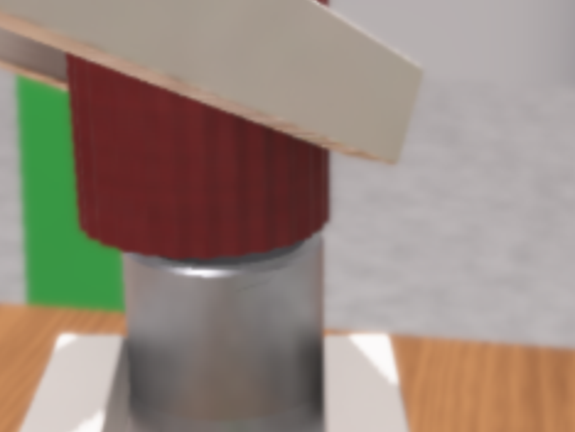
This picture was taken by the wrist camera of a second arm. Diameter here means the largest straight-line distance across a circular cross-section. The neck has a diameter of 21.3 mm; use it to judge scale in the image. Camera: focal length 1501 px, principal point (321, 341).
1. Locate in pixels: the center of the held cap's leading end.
(205, 217)
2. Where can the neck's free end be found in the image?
(223, 237)
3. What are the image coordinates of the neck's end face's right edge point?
(319, 235)
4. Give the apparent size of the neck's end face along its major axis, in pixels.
194
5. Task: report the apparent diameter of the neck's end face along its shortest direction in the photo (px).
61
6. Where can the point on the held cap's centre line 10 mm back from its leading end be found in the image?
(201, 122)
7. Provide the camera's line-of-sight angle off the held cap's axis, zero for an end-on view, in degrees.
72
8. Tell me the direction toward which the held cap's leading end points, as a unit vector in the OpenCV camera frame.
[0.01, 0.92, 0.39]
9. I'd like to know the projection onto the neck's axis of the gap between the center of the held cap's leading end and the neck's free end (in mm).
2.9
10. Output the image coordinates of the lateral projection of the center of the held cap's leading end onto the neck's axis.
(222, 211)
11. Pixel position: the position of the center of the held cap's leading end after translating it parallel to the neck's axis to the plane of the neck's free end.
(206, 243)
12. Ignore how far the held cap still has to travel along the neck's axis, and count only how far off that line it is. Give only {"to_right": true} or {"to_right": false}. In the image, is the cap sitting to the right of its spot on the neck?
{"to_right": false}
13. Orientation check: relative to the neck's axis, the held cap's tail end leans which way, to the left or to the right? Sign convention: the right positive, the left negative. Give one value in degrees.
0
